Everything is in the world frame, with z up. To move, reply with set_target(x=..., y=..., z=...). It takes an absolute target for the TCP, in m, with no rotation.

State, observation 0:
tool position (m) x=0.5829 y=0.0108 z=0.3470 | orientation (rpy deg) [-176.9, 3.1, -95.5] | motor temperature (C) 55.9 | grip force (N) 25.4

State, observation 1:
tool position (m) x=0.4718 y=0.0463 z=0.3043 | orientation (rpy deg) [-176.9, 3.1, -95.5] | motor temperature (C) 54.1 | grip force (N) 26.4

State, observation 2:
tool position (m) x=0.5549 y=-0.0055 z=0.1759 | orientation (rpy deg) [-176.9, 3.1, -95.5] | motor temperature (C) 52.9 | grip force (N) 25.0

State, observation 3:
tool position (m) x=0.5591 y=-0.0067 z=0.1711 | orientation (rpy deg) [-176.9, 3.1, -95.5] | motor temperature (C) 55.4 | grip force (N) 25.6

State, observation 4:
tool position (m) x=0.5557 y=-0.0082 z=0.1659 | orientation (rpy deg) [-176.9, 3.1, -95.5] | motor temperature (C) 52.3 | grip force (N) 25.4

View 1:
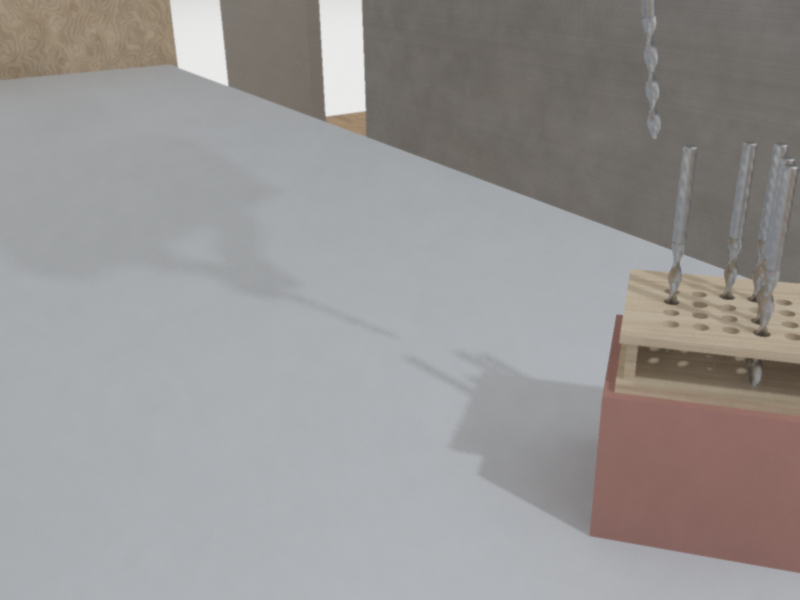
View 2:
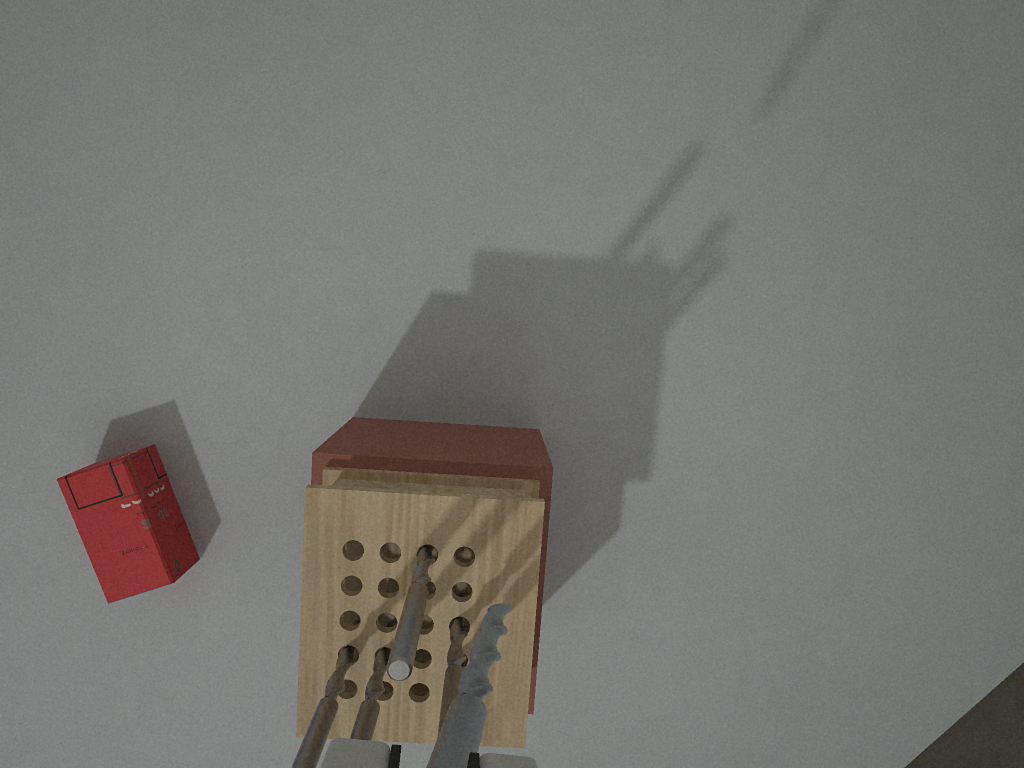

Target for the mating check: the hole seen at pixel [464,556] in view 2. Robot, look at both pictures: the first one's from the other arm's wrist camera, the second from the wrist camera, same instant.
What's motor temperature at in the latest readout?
52.3 C
